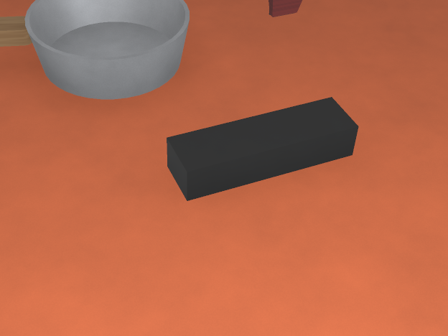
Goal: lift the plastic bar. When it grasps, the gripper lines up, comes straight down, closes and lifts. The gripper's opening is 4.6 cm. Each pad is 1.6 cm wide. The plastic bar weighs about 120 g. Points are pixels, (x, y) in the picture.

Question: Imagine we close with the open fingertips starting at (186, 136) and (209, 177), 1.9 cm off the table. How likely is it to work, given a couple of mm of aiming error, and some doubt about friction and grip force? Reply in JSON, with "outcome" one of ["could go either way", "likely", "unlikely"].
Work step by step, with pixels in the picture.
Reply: Way in: clear.
The fingers overlap it by 0.7 cm from their tips.
Width at the pads: 3.7 cm
Once gripped, the pads press on it head-on.
Weight: about 120 g
Center of mass: (262, 146), 5.0 cm horizontally from the middle of where it's gripped
The pads can hold that.
Answer: {"outcome": "likely"}
